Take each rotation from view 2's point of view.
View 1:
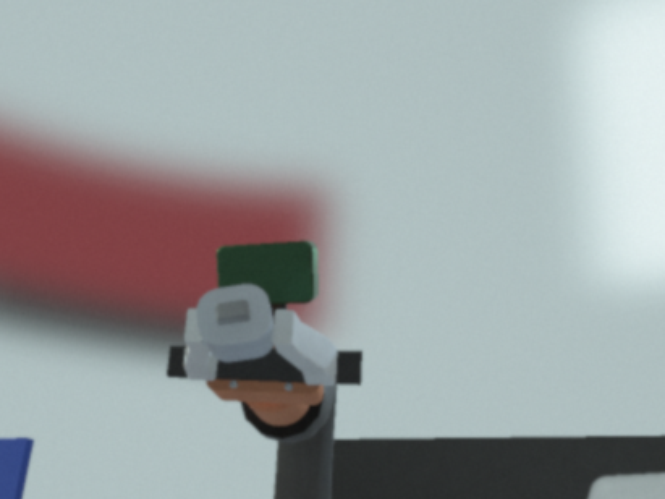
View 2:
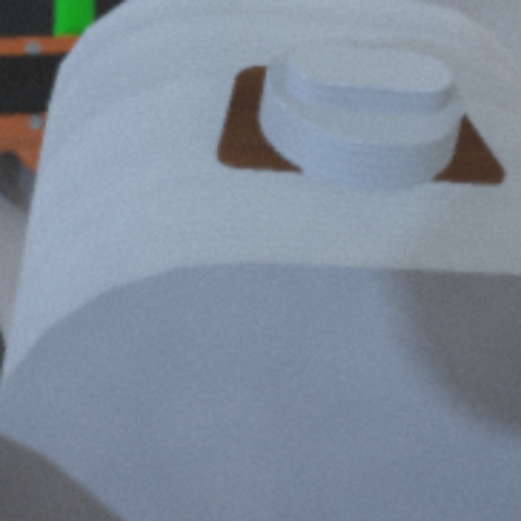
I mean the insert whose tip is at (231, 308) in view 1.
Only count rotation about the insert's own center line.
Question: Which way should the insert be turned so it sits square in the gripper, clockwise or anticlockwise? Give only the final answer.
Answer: anticlockwise
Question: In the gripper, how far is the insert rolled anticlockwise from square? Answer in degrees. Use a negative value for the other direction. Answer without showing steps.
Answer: -12
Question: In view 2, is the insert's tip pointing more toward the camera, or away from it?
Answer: away
